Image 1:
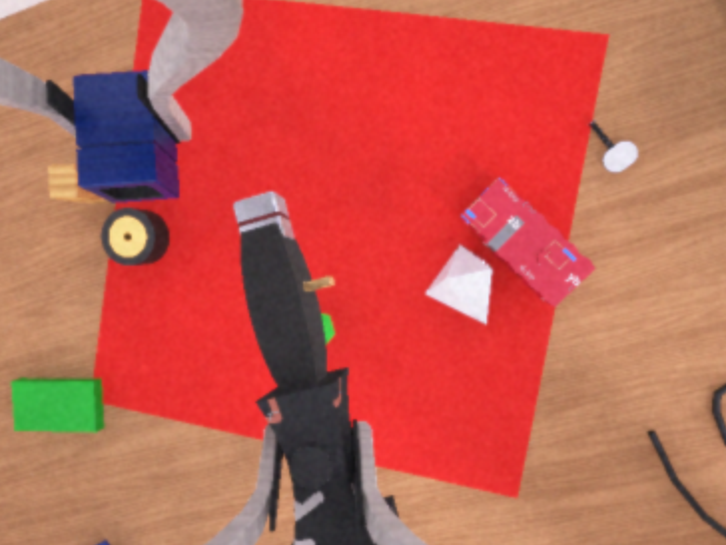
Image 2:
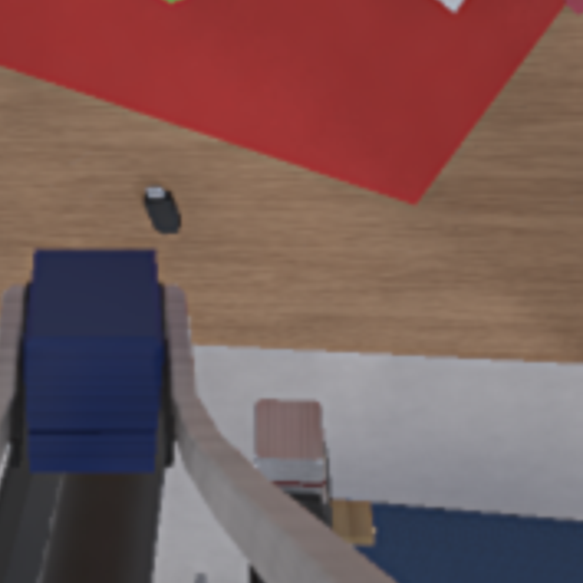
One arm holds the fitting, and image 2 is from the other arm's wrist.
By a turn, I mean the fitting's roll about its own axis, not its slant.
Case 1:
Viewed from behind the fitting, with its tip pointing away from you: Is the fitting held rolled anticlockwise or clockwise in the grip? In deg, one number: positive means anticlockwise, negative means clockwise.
+11

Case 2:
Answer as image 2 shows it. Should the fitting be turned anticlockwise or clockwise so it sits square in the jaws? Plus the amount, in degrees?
Anticlockwise, 11 degrees

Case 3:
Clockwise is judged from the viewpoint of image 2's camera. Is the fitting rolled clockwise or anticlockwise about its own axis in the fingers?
Clockwise

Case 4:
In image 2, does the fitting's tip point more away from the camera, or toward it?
Toward

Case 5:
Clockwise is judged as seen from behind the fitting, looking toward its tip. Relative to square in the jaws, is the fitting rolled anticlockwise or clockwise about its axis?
Anticlockwise
